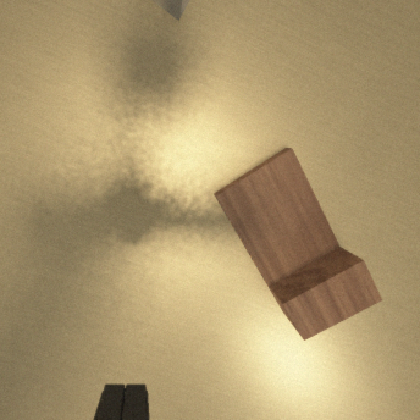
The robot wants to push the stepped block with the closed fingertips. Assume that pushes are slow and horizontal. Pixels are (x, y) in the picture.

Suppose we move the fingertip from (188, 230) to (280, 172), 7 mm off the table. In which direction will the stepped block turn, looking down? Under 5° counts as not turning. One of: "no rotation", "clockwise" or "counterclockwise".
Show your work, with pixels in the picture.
In the picture, it goes mostly right.
The center of mass is at (301, 261). Projected to the push's height, it's at (298, 258).
The push's line passes above the center of mass.
Pushing right, above the center of mass, turns it clockwise.
Answer: clockwise
